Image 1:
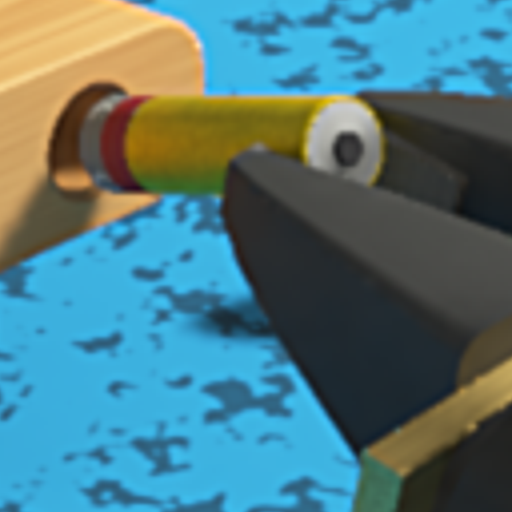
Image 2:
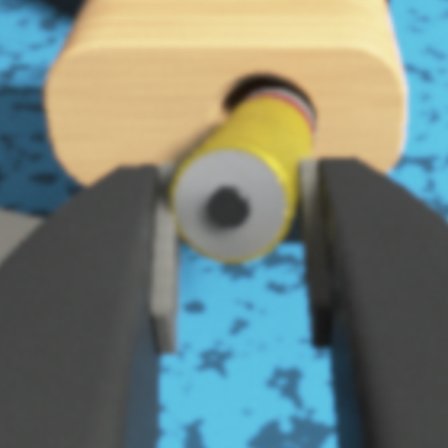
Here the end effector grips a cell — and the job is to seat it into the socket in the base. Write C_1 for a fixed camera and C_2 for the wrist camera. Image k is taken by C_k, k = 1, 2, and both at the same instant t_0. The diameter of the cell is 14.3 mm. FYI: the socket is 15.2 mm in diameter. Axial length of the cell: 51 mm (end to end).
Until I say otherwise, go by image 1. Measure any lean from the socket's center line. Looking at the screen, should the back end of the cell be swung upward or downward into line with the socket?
downward

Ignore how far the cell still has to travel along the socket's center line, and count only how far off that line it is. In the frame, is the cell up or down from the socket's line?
It's up from the line in the frame.

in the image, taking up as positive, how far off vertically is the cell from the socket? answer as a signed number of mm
+1 mm

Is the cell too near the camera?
No

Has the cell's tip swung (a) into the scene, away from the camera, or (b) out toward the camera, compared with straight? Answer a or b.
a

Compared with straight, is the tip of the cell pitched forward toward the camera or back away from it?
The tip is pitched back away from the camera.

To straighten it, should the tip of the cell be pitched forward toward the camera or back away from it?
The tip should be pitched forward toward the camera.
